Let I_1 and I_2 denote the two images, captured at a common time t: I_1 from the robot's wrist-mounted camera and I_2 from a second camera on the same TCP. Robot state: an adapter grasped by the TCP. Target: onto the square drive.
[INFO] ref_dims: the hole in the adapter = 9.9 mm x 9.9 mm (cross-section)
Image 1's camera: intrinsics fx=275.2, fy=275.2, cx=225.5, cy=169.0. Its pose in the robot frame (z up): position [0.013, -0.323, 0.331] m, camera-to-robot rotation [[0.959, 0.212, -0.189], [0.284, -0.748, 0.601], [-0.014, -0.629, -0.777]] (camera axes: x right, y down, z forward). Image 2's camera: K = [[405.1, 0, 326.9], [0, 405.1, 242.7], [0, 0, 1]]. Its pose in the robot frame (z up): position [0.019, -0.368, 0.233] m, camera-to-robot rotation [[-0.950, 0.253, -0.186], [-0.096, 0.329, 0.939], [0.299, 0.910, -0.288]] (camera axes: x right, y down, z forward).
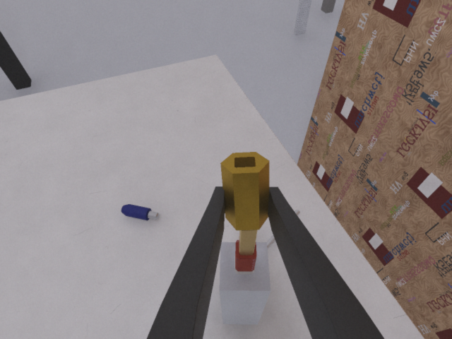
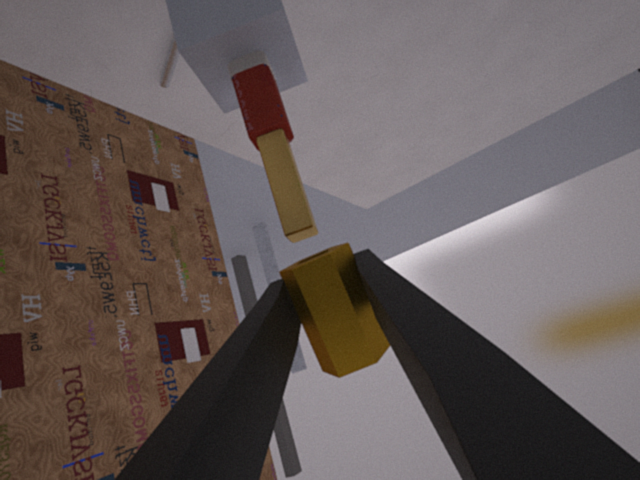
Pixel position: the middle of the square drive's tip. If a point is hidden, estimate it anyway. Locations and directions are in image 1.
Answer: (248, 222)

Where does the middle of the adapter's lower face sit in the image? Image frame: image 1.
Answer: (247, 217)

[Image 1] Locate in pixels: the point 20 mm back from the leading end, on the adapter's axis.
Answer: (245, 186)

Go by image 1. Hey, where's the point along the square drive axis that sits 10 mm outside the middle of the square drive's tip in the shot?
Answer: (249, 213)

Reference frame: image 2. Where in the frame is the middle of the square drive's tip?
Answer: (302, 235)

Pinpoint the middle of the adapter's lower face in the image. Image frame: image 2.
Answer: (313, 256)

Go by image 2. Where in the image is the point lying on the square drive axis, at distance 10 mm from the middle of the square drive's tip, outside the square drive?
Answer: (311, 265)

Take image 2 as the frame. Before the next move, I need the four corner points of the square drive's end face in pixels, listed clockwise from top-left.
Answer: (286, 236), (312, 227), (317, 234), (293, 243)

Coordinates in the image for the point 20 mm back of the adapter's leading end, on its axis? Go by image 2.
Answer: (339, 316)

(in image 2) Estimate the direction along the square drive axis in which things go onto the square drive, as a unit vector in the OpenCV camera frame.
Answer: [-0.30, -0.91, 0.29]

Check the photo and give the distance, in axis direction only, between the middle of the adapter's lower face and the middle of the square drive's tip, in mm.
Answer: 8

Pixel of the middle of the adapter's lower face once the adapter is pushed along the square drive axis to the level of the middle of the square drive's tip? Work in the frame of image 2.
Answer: (305, 232)

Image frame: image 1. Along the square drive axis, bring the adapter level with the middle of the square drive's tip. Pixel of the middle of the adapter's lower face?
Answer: (246, 224)

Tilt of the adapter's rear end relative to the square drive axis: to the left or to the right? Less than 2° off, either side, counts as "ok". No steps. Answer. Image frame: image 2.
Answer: Right

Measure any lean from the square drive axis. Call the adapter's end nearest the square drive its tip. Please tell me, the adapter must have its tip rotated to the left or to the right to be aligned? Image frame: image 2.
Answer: To the right.

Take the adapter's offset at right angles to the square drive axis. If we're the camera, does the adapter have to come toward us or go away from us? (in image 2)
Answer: away from us

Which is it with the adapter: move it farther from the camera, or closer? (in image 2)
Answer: Move it farther from the camera, 2 mm.

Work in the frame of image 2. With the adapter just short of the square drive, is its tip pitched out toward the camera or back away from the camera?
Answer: Out toward the camera

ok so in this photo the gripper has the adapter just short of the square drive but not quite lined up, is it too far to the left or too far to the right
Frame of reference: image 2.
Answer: too far to the right

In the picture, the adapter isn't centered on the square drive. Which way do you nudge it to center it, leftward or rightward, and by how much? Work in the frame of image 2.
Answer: Leftward, 1 mm
